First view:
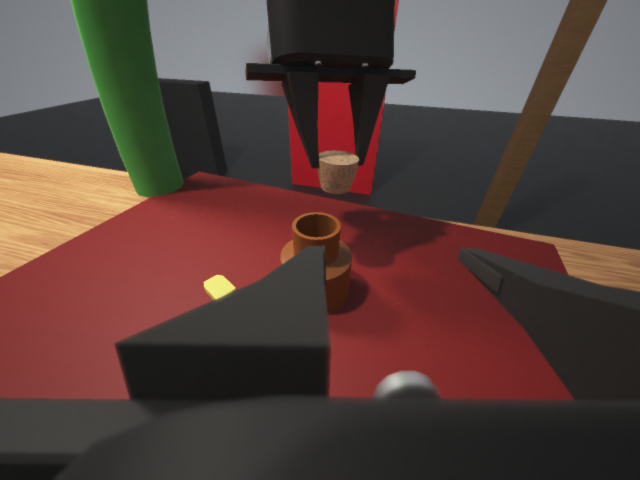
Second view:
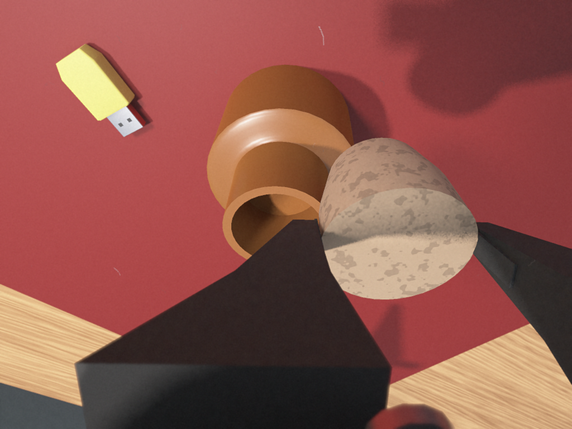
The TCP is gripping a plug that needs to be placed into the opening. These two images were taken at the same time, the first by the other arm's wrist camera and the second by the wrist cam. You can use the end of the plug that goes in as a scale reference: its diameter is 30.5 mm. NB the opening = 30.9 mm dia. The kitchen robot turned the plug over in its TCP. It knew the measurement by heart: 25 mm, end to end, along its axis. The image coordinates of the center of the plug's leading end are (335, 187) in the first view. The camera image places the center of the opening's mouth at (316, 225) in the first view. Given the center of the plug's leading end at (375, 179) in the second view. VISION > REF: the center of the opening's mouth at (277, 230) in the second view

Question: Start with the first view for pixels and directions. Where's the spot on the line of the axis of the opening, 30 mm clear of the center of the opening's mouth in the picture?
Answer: (316, 188)
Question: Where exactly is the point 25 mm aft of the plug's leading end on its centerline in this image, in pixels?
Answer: (338, 158)
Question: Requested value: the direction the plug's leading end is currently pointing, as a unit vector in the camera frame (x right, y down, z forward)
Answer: [-0.05, 0.81, 0.59]
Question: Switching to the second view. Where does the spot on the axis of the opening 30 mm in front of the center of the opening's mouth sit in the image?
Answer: (270, 304)
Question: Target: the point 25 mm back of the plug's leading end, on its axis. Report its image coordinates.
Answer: (395, 248)
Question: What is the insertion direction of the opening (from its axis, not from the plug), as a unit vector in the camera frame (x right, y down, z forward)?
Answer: [0.05, -0.64, 0.76]
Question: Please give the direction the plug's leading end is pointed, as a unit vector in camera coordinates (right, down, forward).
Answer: [0.01, -0.64, 0.77]
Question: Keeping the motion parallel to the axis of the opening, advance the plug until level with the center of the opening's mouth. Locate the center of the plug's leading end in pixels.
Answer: (369, 153)
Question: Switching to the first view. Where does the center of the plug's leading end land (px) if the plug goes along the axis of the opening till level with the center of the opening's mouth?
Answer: (334, 200)
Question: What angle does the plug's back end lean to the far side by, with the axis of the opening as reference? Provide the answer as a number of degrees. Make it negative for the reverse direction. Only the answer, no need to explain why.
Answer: +1
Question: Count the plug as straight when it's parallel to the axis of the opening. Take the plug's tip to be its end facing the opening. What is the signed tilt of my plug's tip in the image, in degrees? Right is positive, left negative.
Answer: -2°
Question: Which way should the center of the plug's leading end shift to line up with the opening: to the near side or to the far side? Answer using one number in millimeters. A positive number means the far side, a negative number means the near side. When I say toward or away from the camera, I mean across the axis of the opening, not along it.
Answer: -38.0
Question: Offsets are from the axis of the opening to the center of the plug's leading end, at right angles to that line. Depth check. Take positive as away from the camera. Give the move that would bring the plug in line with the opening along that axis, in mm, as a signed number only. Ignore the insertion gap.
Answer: -38.0
